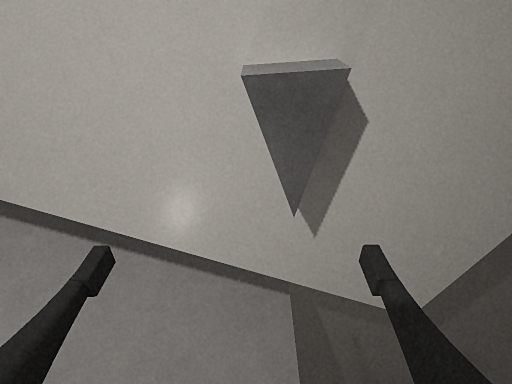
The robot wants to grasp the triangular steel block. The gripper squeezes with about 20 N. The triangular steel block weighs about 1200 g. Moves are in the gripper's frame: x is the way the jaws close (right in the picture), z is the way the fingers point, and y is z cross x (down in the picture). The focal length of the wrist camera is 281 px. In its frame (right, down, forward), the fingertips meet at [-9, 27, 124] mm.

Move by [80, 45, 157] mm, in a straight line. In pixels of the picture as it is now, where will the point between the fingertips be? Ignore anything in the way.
[328, 170]

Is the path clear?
No.

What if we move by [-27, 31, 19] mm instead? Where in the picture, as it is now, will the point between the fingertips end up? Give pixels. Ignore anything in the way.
[192, 268]

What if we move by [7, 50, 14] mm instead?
[254, 296]

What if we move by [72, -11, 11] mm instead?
[396, 217]

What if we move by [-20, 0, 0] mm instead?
[191, 253]

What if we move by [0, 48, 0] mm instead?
[240, 317]

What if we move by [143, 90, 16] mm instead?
[460, 332]

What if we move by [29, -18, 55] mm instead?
[292, 159]
